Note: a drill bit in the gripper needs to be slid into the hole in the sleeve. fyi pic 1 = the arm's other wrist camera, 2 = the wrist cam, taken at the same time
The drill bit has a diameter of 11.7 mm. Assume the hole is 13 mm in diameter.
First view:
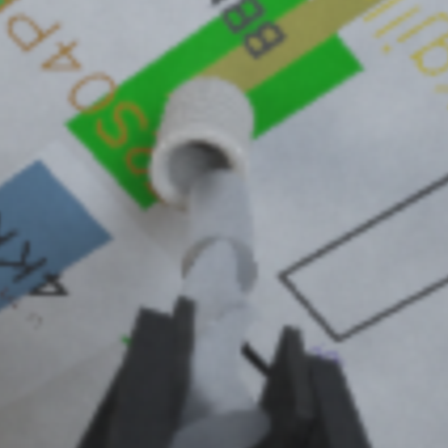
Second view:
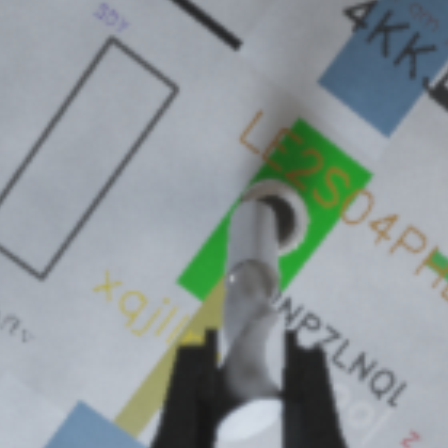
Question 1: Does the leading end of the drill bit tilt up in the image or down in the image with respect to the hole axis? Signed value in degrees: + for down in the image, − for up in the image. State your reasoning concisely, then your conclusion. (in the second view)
Leading end at (253, 220)
50 mm back along its center line: (251, 311)
If it were straight, that would be at (252, 246)
The difference has a component of 66.6 px down in the image
At about 5.08 px/mm, that's 66.6 / 5.08 = 13.1 mm
Its back end leans asin(13.1 / 50) = 15° that way, so its leading end points up in the image
Answer: -15
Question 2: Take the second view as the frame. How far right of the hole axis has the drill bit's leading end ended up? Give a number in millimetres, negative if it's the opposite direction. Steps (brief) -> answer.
Leading end at (253, 220), hole at (271, 220)
Gap along the axis ≈ 5.5 mm
Pushed straight in, it lands at (253, 218)
Its miss has a component of 18.3 px left
Scale that way ≈ 3.84 px/mm
Offset = 18.3 / 3.84 = 4.8 mm
Answer: -4.8
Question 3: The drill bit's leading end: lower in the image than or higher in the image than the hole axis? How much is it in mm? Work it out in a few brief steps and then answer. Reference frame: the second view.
Leading end at (253, 220), hole at (271, 220)
Gap along the axis ≈ 5.5 mm
Pushed straight in, it lands at (253, 218)
Its miss has a component of 1.8 px up in the image
Scale that way ≈ 3.84 px/mm
Offset = 1.8 / 3.84 = 0.5 mm
Answer: higher, 0.5 mm
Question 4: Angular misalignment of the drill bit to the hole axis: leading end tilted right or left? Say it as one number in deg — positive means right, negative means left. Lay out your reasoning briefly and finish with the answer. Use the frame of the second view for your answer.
Leading end at (253, 220)
50 mm back along its center line: (251, 311)
If it were straight, that would be at (252, 246)
The difference has a component of 0.6 px left
At about 5.16 px/mm, that's 0.6 / 5.16 = 0.1 mm
Its back end leans asin(0.1 / 50) = 0° that way
Answer: 0
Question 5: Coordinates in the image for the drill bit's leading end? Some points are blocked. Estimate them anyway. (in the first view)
(219, 198)
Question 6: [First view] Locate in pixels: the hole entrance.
(198, 174)
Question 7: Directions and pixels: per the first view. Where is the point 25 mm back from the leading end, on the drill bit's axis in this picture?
(219, 243)
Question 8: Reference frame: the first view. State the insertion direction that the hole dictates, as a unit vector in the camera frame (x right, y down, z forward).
[0.07, -0.46, 0.89]
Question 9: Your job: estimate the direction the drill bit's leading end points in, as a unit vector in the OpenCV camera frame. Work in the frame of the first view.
[0.00, -0.22, 0.98]
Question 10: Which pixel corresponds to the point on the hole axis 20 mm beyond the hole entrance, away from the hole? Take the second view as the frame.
(273, 229)
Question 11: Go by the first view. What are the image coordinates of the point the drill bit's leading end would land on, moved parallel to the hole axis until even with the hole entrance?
(221, 182)
